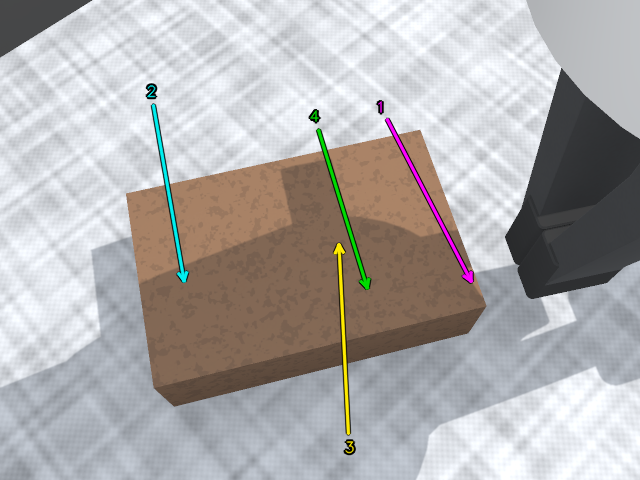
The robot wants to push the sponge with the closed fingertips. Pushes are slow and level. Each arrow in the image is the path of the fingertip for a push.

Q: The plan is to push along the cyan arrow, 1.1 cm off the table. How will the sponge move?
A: It slides, and turns counterclockwise by about 30° (seen from above).
